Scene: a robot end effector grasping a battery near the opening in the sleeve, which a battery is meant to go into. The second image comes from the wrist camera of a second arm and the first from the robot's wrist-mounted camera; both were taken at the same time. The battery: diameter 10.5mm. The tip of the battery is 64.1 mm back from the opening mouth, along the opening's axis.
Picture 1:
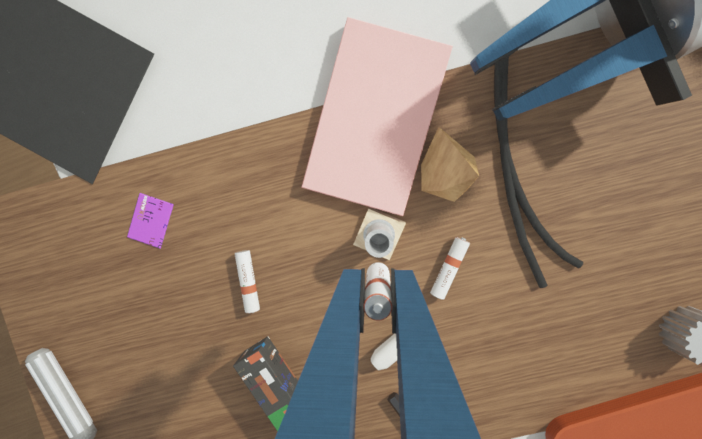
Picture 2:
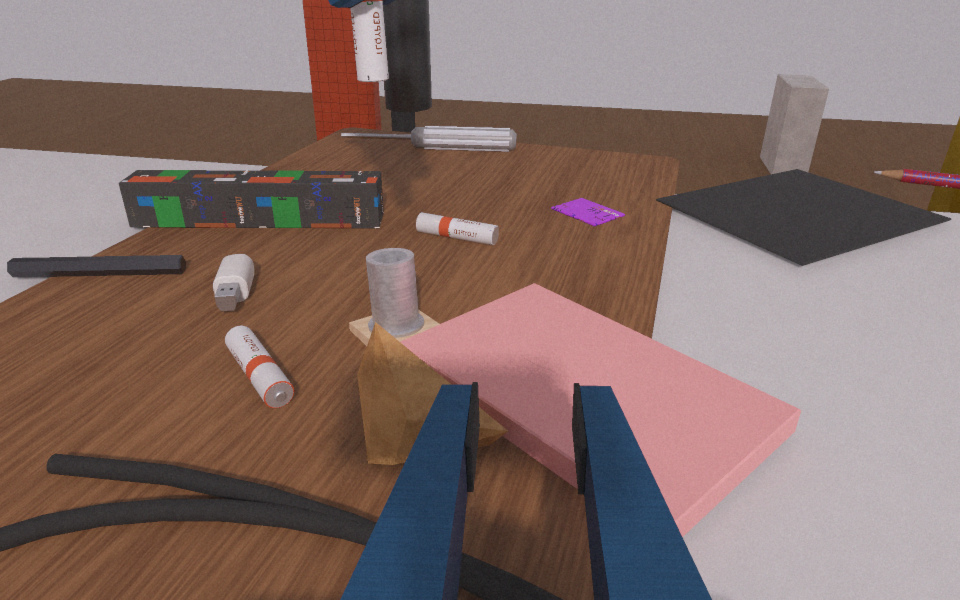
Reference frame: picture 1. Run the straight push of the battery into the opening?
Yes. It's lined up and straight, so guide it straight in.
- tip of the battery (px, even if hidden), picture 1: [378, 273]
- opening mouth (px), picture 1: [379, 243]
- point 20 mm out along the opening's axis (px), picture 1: [379, 250]
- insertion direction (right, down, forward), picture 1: [0.07, -0.15, 0.99]
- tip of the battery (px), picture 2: [373, 80]
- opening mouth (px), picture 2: [389, 256]
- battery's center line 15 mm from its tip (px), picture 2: [369, 32]
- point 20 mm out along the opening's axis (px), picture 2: [385, 205]
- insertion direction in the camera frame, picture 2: [0.03, 0.90, 0.43]
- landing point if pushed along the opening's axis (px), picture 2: [390, 255]
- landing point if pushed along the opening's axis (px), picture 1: [378, 244]
